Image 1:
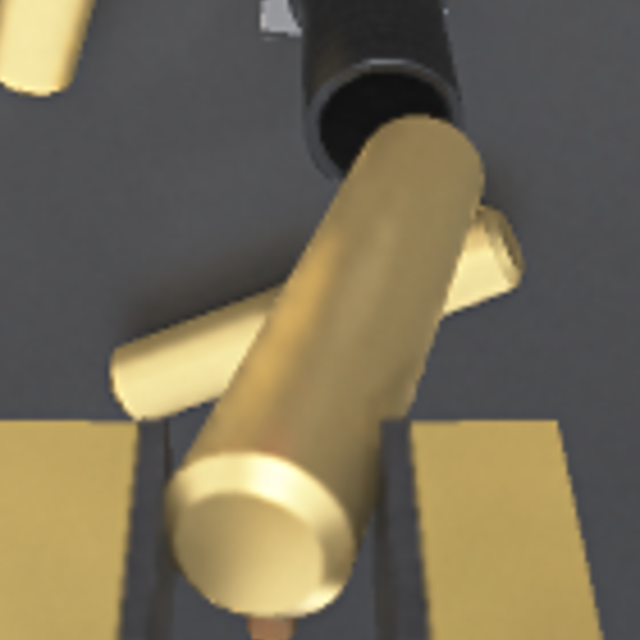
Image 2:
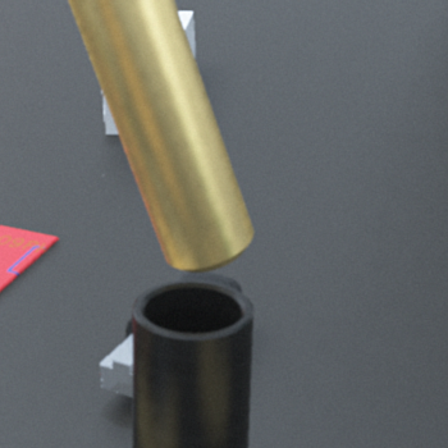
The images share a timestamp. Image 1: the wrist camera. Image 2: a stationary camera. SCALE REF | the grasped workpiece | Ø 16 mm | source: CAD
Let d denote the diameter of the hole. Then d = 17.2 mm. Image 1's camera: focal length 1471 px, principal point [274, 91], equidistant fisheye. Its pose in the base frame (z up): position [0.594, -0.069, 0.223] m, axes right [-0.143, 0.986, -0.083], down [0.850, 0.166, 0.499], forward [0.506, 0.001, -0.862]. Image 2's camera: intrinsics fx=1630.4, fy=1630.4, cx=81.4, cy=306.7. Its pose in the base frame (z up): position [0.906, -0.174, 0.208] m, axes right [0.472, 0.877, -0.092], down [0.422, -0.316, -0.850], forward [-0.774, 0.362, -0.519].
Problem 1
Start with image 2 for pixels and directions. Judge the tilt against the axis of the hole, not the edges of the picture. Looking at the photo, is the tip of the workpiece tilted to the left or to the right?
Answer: To the right.
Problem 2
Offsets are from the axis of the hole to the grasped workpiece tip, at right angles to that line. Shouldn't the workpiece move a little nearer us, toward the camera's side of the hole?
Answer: Yes
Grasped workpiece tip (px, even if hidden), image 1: [423, 170]
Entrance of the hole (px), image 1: [385, 131]
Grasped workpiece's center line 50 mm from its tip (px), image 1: [338, 359]
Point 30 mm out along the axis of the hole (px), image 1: [401, 270]
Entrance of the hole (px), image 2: [192, 307]
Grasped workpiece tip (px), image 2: [213, 253]
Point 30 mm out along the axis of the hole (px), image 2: [195, 149]
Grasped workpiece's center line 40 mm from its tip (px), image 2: [138, 47]
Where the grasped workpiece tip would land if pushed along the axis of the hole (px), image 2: [211, 300]
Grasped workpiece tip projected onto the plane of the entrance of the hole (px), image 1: [417, 131]
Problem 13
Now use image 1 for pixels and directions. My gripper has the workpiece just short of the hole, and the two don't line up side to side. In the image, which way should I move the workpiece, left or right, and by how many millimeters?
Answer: Left, 4.2 mm
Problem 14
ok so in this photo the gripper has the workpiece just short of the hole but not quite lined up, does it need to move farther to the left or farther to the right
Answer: farther to the left
